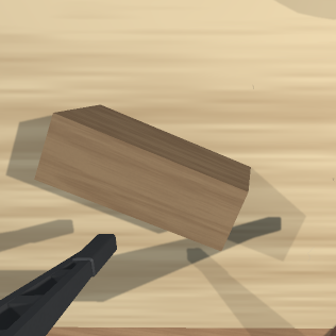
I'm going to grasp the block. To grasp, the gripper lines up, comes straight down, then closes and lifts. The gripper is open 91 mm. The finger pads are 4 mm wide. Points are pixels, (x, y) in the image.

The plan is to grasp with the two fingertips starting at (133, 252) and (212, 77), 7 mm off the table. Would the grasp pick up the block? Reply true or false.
true
